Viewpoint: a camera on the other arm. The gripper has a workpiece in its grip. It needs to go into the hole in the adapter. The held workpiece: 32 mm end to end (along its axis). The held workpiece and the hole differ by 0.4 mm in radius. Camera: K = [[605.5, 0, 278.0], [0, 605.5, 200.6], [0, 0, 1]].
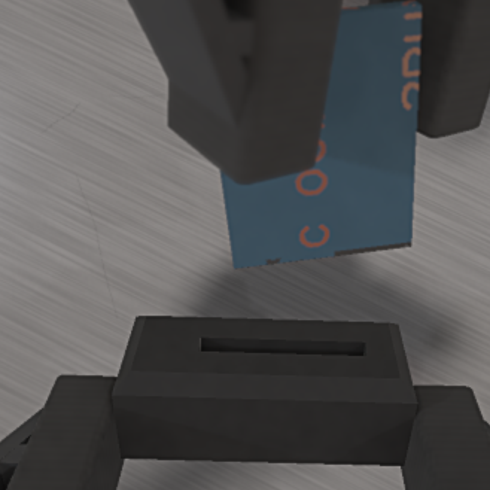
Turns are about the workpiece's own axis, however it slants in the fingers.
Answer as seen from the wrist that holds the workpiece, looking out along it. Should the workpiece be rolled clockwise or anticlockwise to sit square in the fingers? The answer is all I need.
Anticlockwise
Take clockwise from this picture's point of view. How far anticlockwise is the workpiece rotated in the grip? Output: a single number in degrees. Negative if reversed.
-31.2
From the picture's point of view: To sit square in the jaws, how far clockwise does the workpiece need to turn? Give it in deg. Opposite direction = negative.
-31.2
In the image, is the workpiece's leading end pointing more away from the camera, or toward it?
Away
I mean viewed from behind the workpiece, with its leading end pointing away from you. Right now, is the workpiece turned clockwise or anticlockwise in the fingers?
Clockwise
